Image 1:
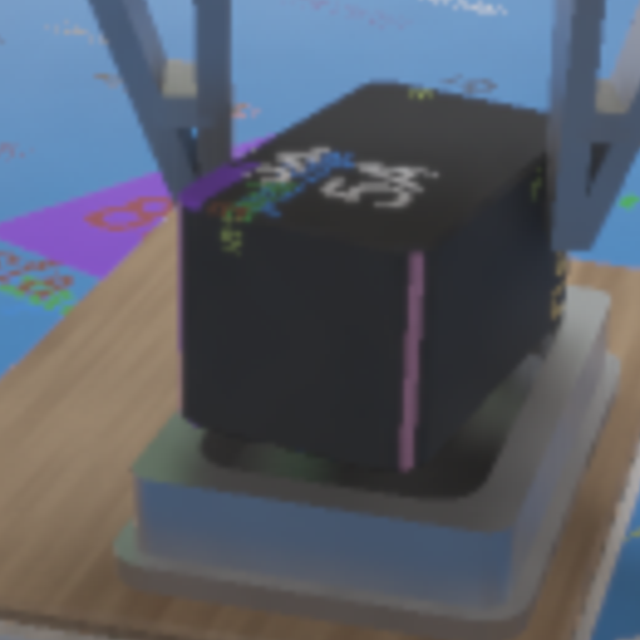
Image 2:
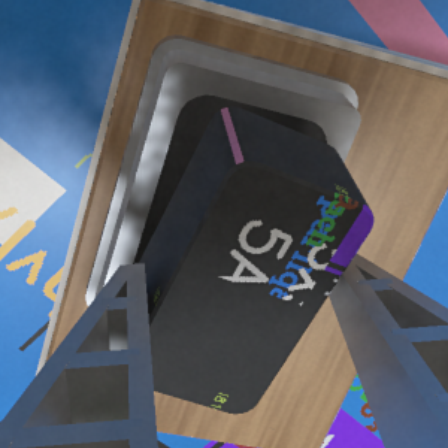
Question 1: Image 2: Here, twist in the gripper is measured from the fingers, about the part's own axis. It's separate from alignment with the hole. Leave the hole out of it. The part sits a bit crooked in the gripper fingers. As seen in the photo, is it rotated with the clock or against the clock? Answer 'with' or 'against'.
with

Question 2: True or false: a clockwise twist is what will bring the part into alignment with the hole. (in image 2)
False

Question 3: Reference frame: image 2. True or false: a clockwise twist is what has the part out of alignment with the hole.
True

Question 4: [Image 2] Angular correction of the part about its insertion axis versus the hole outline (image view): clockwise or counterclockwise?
counterclockwise

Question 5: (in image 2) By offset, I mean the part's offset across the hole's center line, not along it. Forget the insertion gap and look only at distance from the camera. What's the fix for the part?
Move it toward the camera.

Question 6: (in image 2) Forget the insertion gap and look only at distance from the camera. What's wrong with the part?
Too far from the camera.

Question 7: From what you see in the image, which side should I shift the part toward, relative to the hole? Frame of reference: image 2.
The left

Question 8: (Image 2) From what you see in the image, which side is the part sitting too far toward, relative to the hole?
The right

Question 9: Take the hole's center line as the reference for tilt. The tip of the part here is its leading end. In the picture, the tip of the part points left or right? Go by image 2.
right
